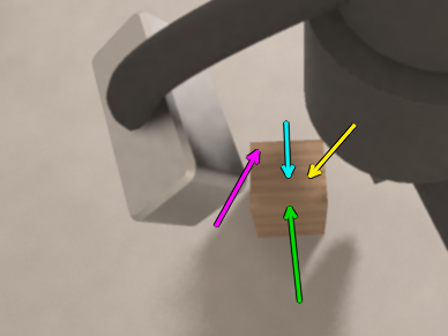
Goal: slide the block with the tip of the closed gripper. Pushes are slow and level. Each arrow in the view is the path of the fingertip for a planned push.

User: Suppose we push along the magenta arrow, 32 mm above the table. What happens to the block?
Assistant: It slides, and turns clockwise by about 20° (seen from above).
